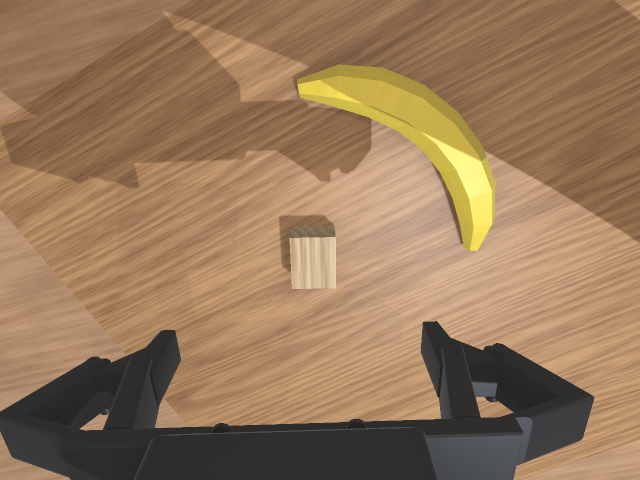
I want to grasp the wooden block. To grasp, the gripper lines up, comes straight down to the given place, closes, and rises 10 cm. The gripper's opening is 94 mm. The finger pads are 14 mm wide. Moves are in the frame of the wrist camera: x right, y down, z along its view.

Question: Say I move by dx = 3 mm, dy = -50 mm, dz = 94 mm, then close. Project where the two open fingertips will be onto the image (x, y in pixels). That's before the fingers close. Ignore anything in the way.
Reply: [236, 225] and [389, 220]

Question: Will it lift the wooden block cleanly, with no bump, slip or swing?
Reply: Yes.
